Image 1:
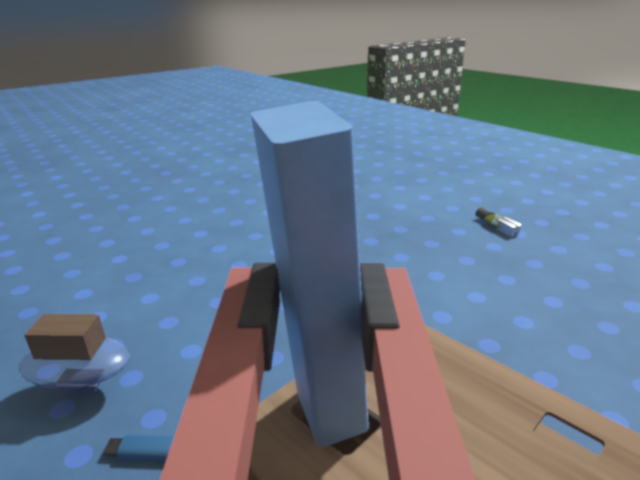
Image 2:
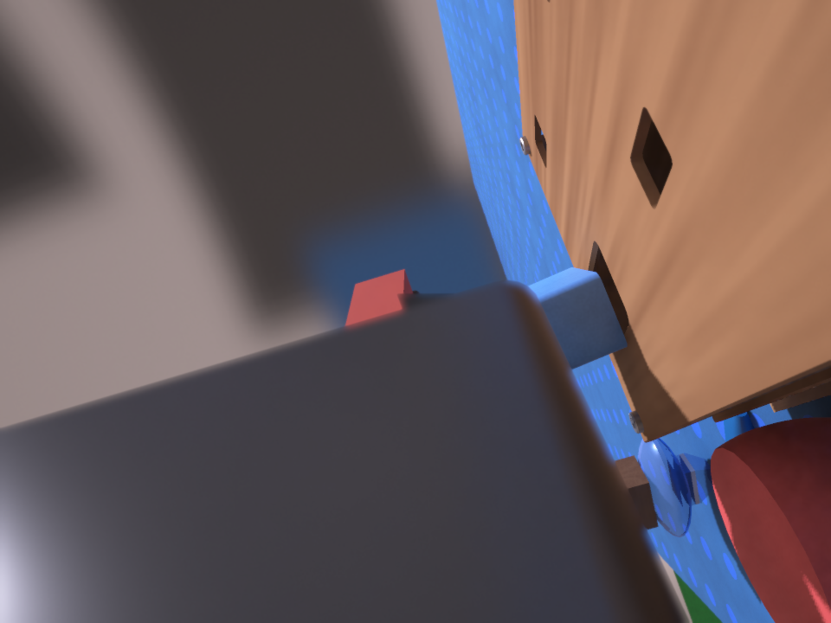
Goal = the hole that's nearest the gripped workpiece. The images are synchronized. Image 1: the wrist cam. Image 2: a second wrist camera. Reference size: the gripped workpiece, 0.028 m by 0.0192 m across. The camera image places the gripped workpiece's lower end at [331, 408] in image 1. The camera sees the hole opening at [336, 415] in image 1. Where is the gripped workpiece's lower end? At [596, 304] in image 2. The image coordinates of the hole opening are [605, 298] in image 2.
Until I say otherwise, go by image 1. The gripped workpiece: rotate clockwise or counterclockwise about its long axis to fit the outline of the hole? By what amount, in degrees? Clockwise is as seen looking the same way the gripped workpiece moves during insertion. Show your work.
Across its leading end, its midline runs from [306, 416] to [355, 399]
Matched to the hole, that would run from [312, 425] to [348, 392]
So it's rolled about 26° clockwise
=> Counterclockwise, 26°
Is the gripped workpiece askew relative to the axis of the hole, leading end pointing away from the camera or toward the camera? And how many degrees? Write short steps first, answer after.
If it were straight, the gripped workpiece would be seen about 43° from end-on
It's seen about 39° from end-on
Its back end leans 43 - 39 = 4° toward the camera, so its leading end points away from the camera
=> Away, 4°
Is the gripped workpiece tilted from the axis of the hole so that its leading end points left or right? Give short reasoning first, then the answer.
Leading end at [331, 408]
50 mm back along its center line: [318, 301]
If it were straight, that would be at [329, 294]
The difference has a component of 10.3 px left
At about 3.19 px/mm, that's 10.3 / 3.19 = 3.2 mm
Its back end leans asin(3.2 / 50) = 4° that way, so its leading end points right
=> Right
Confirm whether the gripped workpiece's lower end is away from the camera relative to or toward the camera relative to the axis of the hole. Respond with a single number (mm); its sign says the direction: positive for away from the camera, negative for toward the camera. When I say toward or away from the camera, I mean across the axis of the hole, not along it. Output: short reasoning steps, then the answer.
Image 1: leading end at [331, 408], hole at [336, 415]
Image 2: leading end at [596, 304], hole at [605, 298]
Let g be the gap along the axis, d the offset away from image 1's camera, and s the offset to the right in image 1
s ≈ -1.9 mm
In image 1 it looks 2.7 mm out along the axis: 0.67 g + 0.74 d + 0.01 s = 2.7
In image 2 it looks 2.4 mm out along the axis: 0.98 g + 0.17 d - 0.1 s = 2.4
Solving: g = 1.9 mm, d = 1.9 mm
=> +1.9
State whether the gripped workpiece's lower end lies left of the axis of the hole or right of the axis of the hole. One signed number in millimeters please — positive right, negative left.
-1.9
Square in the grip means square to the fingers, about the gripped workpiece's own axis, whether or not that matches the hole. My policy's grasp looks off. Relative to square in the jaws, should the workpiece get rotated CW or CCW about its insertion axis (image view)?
CW
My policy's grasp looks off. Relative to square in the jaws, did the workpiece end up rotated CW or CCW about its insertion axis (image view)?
CCW
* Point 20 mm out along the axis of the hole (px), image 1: [335, 374]
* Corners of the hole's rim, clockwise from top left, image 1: [290, 409], [327, 381], [383, 422], [347, 456]
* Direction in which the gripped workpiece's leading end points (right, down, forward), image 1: [0.09, 0.85, 0.52]
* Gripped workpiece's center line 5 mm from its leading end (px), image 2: [578, 311]
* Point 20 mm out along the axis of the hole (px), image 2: [527, 323]
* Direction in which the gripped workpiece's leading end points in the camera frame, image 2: [0.91, -0.40, -0.09]
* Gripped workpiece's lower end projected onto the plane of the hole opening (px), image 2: [604, 301]
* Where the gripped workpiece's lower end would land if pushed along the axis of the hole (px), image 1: [331, 411]
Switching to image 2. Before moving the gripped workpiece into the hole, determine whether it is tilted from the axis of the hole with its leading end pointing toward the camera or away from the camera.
Away
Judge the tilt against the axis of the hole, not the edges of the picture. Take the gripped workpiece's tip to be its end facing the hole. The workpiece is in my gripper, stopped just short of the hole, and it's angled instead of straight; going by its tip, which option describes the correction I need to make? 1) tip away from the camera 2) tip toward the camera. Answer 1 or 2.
2
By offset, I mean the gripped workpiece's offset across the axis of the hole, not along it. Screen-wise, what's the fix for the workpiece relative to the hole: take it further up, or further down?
Take it further up on the screen.
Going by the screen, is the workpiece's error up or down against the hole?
The error is down on the screen.
